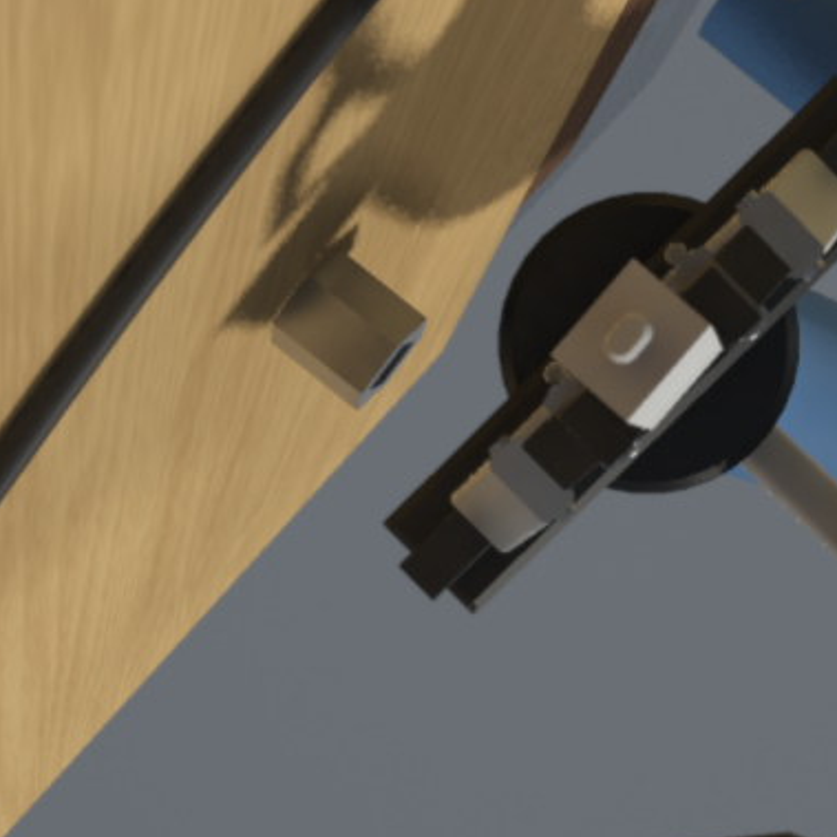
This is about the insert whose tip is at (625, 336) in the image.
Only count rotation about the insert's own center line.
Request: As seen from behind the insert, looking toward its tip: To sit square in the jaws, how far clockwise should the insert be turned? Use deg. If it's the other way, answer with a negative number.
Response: -5
